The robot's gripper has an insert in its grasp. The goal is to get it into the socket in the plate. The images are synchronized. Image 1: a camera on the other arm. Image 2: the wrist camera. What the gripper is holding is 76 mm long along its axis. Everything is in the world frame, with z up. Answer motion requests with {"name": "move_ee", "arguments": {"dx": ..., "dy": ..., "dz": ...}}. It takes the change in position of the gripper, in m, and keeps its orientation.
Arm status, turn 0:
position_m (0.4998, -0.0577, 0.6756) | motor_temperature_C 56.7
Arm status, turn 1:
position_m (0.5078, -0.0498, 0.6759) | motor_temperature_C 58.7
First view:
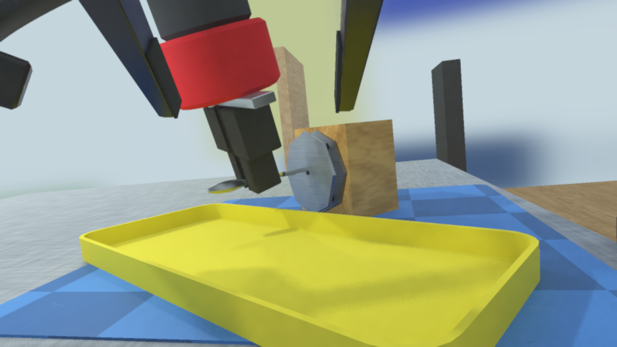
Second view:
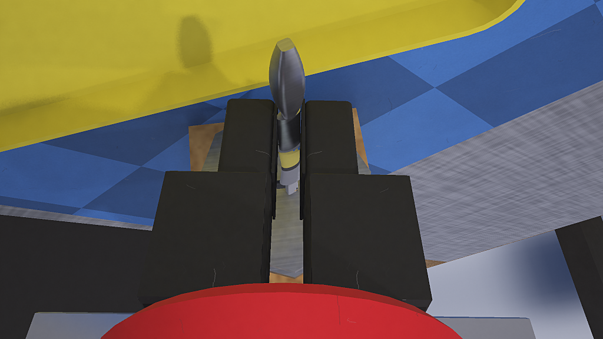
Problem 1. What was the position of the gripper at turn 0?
(0.4998, -0.0577, 0.6756)
